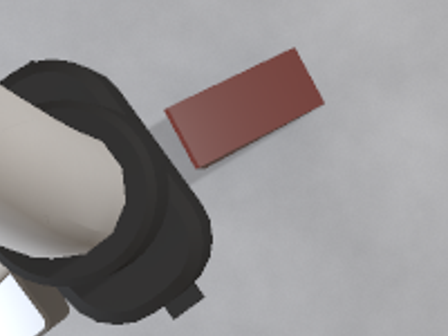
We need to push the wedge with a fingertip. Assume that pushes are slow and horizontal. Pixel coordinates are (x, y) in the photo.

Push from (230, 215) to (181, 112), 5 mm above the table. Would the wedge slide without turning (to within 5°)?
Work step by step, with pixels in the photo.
In the photo, it goes mostly up.
The center of mass is at (229, 116).
The push's line passes left of the center of mass.
Pushing up, left of the center of mass, turns it clockwise.
Answer: No.
